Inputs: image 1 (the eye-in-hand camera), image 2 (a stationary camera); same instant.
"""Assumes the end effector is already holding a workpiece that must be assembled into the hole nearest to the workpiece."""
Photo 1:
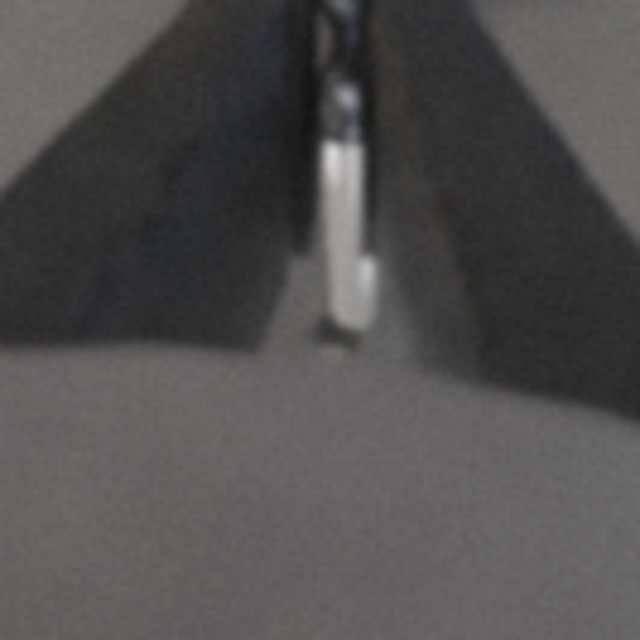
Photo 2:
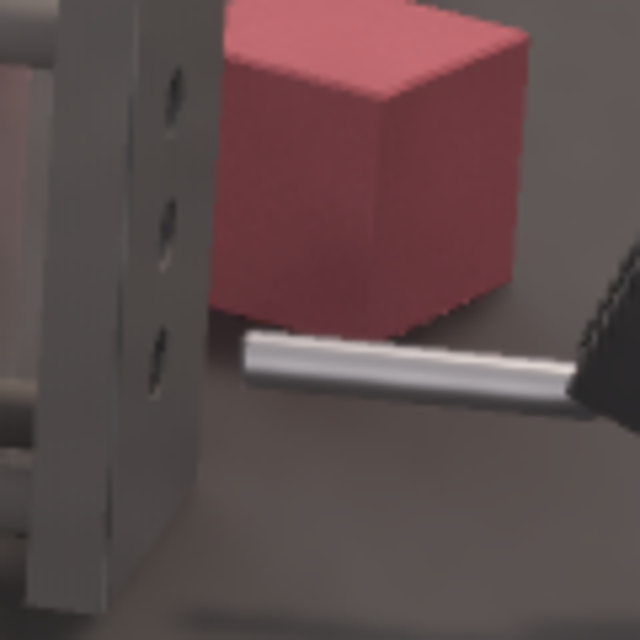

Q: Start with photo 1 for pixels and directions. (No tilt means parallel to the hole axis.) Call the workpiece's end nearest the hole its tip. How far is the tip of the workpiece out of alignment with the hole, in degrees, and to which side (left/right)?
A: 6 degrees, right

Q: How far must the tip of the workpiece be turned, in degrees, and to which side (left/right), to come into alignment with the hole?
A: 6 degrees, left

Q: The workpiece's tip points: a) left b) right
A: b

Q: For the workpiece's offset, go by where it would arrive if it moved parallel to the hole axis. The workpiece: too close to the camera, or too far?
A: Too close

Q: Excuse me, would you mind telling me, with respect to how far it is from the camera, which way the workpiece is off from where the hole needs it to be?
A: Too near the camera

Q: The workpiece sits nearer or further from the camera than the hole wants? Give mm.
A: Nearer, 1.6 mm.

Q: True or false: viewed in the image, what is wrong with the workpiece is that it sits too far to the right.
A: True

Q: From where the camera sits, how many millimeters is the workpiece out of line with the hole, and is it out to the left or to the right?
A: 1.6 mm, to the right
